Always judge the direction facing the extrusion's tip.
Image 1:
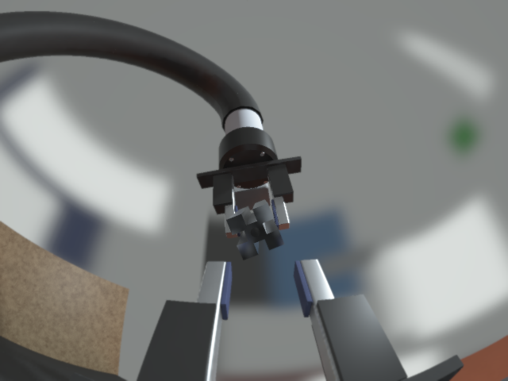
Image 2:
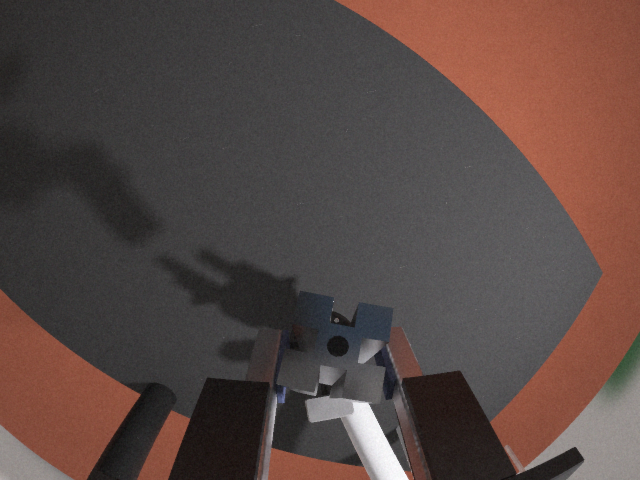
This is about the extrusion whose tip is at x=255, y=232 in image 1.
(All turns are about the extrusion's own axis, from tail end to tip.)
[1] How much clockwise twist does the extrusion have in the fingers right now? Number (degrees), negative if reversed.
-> -12.7
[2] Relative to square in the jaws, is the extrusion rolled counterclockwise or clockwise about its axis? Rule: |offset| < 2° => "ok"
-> Counterclockwise
